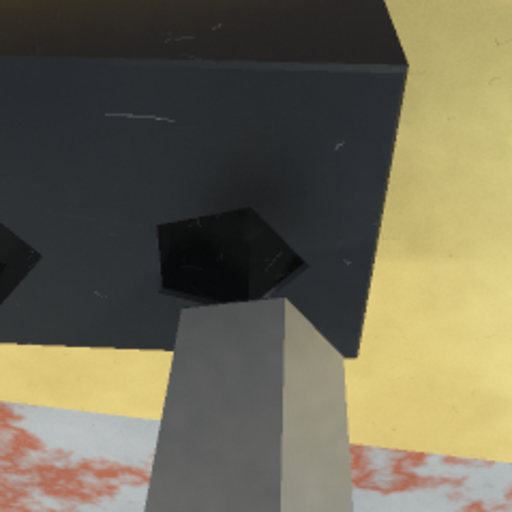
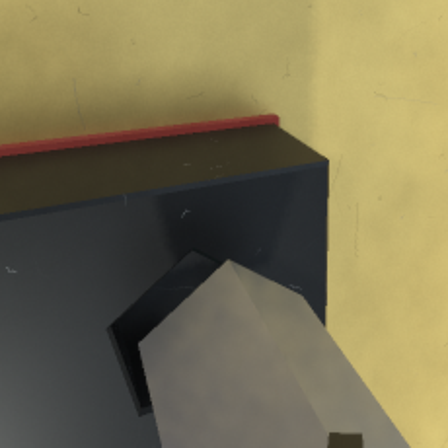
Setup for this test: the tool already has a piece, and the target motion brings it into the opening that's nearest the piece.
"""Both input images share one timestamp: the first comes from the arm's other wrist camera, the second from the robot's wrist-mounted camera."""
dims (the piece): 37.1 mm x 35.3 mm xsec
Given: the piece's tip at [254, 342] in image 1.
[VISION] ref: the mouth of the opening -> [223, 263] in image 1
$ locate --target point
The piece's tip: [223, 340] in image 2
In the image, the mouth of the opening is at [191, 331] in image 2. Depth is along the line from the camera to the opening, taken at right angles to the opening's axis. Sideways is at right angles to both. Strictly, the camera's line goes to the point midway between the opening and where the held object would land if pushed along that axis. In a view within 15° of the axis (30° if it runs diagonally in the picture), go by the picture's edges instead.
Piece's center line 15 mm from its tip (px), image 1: [249, 416]
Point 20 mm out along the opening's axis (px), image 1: [219, 343]
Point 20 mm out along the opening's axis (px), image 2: [214, 385]
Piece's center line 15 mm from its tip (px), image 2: [245, 390]
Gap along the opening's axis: 18 mm
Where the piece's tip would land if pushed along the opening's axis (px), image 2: [202, 297]
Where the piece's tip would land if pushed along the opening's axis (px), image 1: [255, 271]

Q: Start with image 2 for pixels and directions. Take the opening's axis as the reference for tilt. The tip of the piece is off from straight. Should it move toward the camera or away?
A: away

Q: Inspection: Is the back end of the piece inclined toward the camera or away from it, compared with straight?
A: The back end is inclined 3° away from the camera.

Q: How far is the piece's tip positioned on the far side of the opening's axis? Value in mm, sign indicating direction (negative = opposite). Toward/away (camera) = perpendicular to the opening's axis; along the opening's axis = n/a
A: -6

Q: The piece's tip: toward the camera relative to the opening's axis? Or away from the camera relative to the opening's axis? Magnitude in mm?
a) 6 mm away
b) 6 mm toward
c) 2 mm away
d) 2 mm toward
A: b

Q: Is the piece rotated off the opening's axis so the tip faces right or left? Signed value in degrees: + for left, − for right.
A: -1
